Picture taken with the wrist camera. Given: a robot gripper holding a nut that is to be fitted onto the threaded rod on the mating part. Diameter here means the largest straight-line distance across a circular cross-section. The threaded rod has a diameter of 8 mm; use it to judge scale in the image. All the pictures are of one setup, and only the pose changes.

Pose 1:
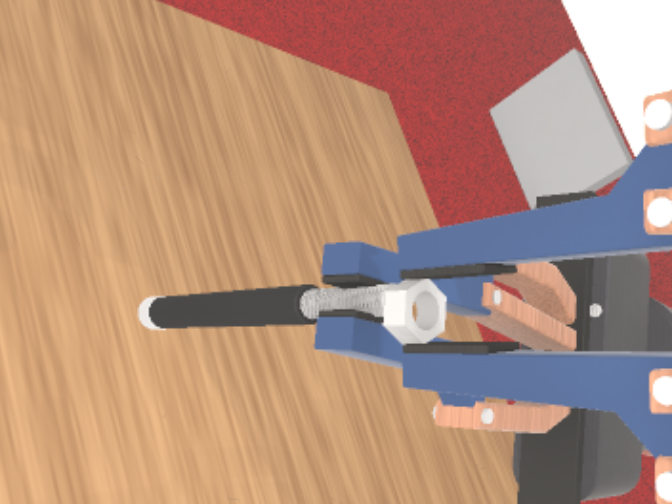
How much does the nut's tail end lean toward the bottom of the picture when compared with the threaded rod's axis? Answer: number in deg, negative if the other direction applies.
0.0

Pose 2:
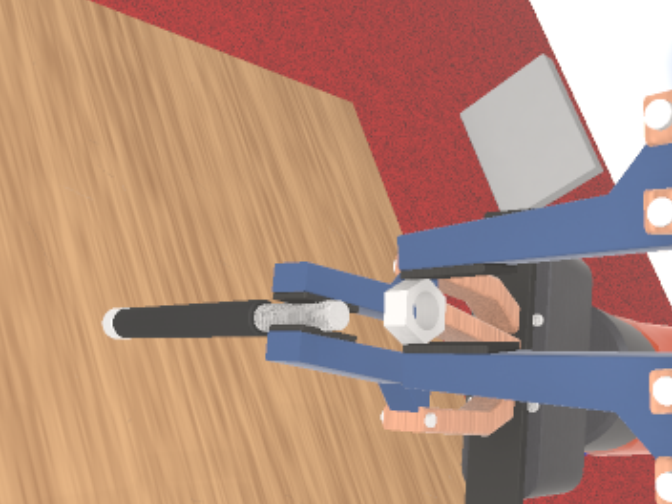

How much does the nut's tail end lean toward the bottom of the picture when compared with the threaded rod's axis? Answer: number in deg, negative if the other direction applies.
-0.9

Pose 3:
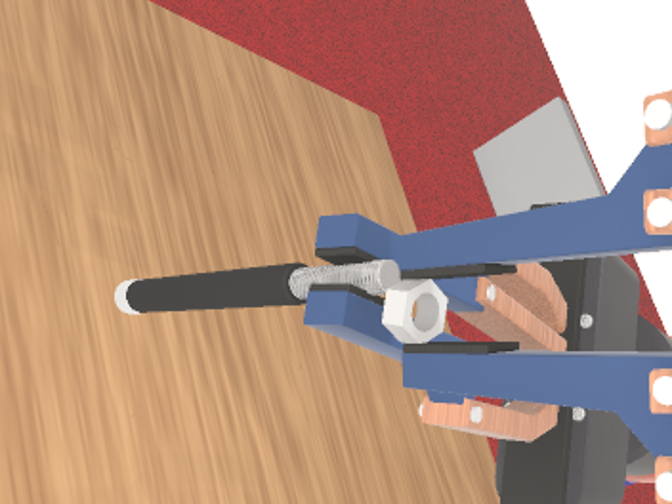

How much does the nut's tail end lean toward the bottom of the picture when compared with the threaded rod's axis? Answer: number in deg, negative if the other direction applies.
7.2

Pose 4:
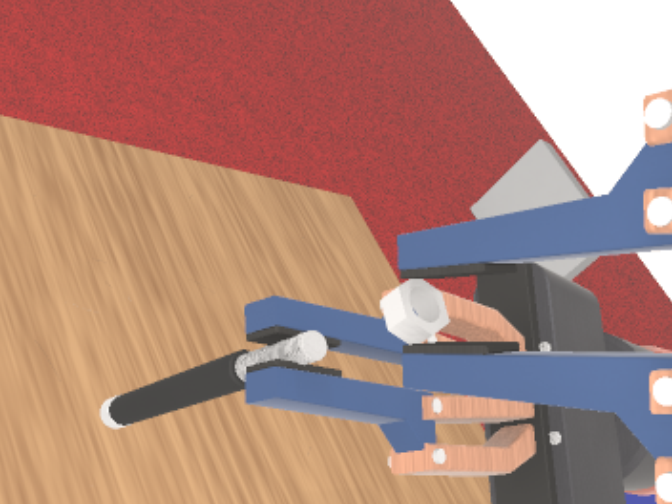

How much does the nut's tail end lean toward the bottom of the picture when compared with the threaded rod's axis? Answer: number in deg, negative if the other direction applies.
-12.6

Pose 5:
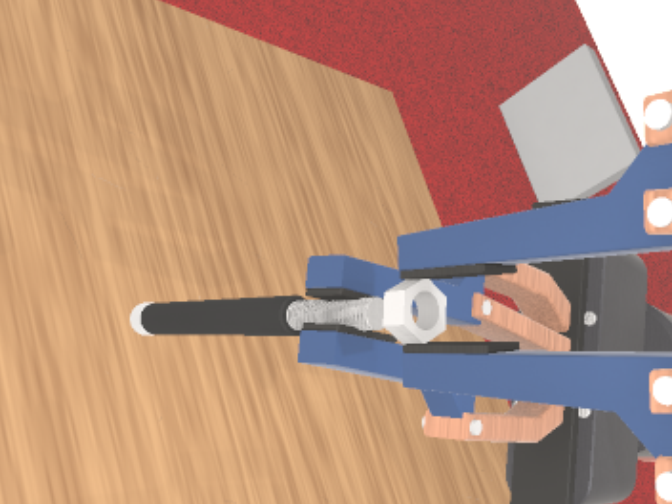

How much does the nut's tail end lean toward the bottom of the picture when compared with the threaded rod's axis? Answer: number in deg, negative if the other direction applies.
-2.1

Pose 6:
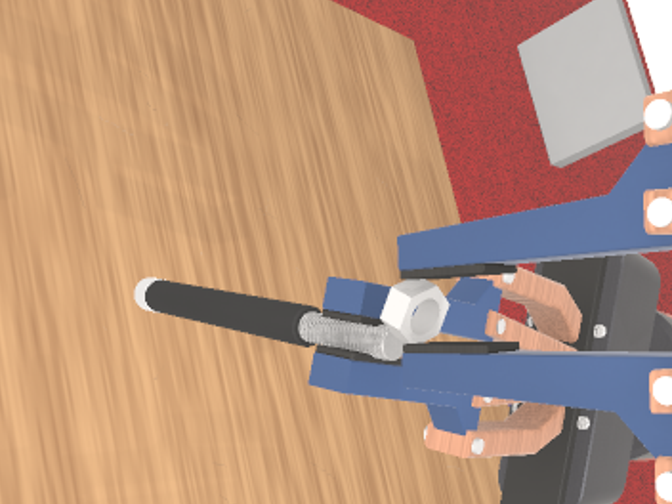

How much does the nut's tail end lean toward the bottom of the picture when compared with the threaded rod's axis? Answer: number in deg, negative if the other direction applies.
15.6

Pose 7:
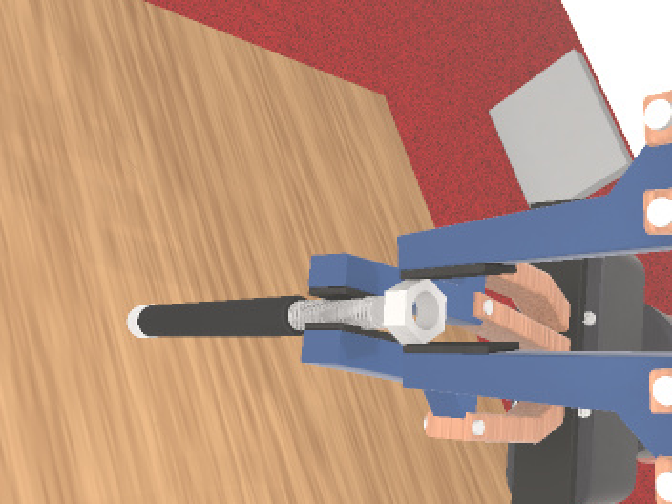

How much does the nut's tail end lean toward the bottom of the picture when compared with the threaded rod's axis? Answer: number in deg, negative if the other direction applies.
0.0
